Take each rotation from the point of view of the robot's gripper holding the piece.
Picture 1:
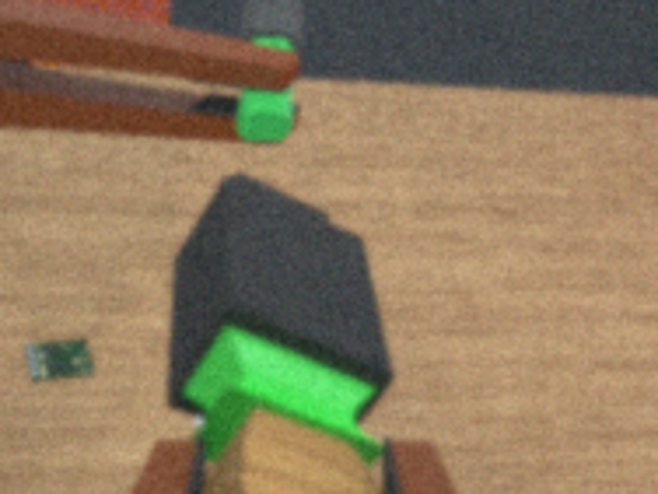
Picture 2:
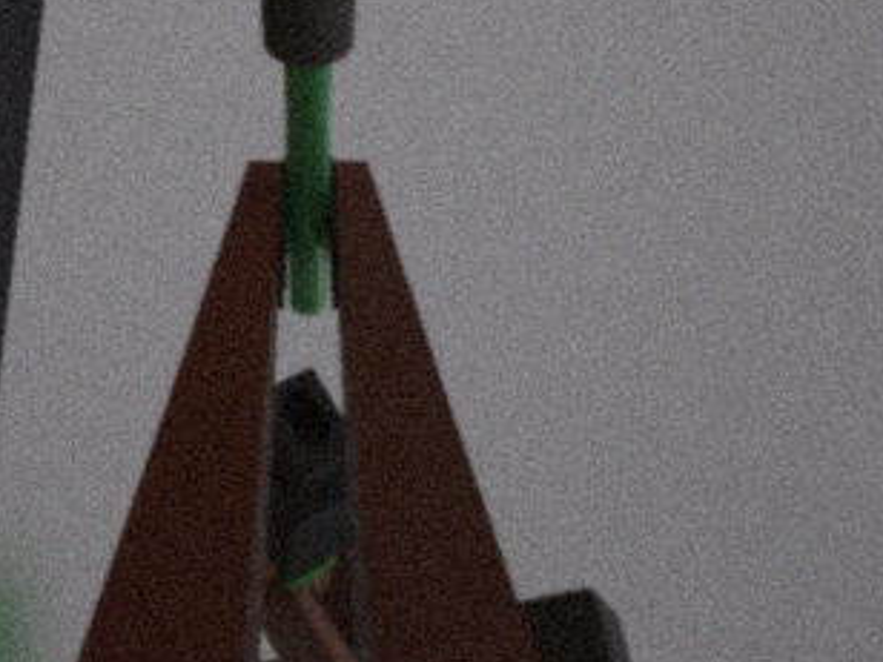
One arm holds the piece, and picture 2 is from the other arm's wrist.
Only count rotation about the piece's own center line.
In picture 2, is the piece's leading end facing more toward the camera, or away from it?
Toward
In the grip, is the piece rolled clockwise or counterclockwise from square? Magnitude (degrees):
Clockwise, 30 degrees
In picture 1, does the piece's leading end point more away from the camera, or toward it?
Away
